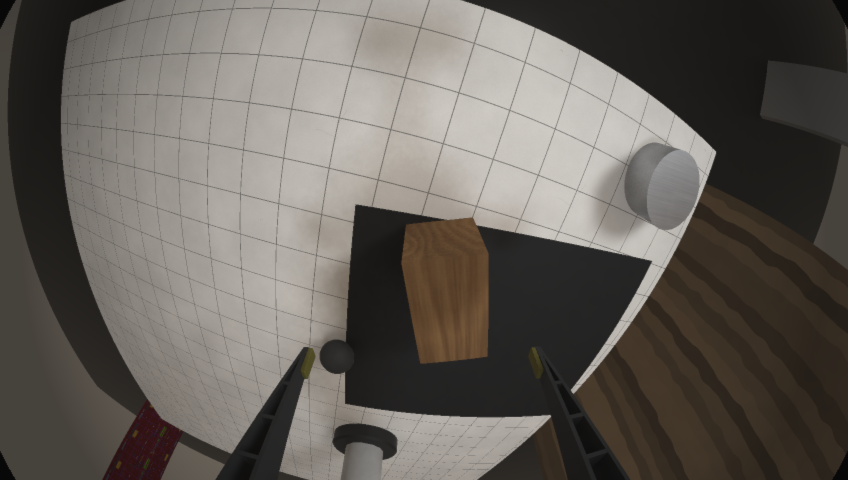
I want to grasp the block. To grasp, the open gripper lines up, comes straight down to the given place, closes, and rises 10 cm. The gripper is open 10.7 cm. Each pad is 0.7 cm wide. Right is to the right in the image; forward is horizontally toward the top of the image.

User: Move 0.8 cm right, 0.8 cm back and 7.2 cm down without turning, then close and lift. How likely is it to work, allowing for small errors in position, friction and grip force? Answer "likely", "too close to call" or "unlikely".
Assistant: likely

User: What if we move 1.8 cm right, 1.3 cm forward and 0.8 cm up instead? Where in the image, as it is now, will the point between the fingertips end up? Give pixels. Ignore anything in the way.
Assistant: (463, 349)

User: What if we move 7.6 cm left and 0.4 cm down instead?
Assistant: (277, 342)
